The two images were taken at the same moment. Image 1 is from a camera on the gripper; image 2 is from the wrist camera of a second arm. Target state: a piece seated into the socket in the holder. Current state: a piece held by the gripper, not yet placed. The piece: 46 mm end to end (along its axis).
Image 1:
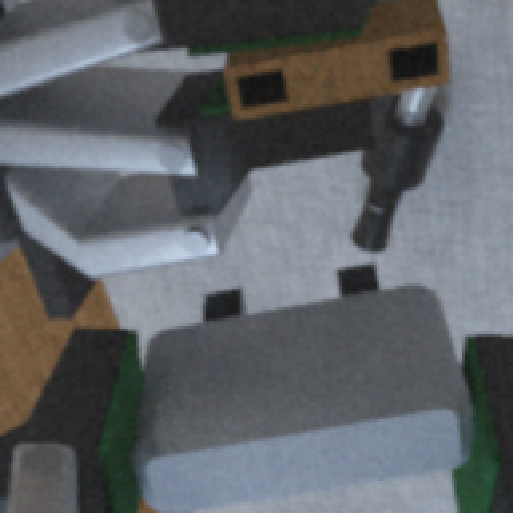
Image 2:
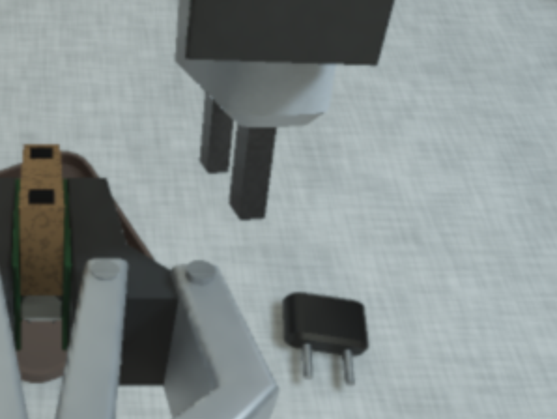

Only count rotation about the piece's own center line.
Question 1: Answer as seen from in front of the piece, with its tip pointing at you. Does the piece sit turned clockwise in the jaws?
Yes
